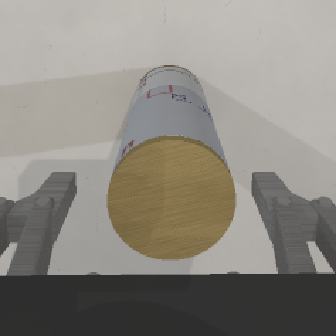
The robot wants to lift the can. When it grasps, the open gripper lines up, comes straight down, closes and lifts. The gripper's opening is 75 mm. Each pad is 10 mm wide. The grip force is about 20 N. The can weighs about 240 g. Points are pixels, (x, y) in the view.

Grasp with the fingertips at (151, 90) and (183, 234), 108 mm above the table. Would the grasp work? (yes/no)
yes
